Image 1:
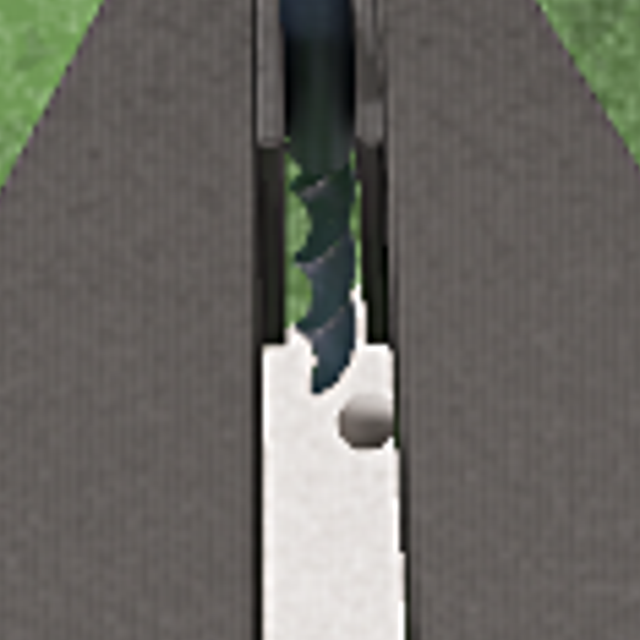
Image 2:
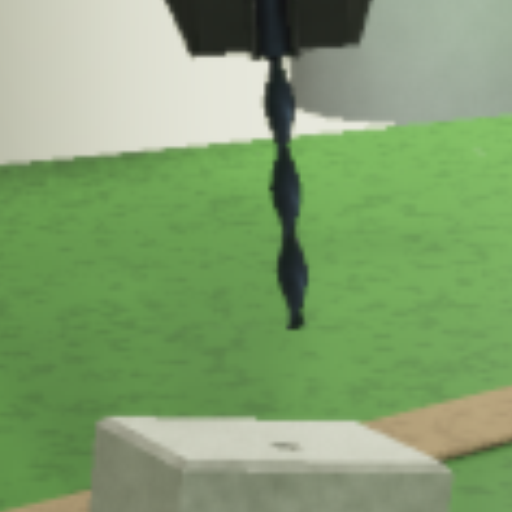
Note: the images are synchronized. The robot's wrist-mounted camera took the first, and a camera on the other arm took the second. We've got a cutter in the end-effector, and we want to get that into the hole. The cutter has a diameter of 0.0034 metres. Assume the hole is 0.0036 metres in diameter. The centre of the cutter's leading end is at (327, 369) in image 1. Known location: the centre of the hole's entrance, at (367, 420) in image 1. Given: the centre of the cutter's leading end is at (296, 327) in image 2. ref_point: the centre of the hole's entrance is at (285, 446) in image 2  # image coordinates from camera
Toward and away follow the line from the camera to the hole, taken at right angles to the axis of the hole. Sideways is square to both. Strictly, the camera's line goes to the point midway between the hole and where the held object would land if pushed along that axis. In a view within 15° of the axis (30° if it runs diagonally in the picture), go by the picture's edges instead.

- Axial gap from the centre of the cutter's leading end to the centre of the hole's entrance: 12 mm
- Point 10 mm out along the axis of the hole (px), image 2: (296, 352)
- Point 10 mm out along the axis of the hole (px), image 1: (332, 350)

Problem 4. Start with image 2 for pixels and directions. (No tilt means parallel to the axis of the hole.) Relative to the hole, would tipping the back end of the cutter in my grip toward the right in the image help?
Yes

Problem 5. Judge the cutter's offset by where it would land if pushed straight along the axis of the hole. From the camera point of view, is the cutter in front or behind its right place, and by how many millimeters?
Behind, 2 mm
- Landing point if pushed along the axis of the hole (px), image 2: (284, 442)
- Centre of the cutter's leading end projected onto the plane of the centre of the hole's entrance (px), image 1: (372, 455)

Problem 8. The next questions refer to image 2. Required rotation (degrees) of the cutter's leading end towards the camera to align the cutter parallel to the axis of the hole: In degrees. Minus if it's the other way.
0
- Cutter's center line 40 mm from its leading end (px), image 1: (316, 15)

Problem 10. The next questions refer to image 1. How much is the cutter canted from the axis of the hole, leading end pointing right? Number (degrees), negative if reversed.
-10
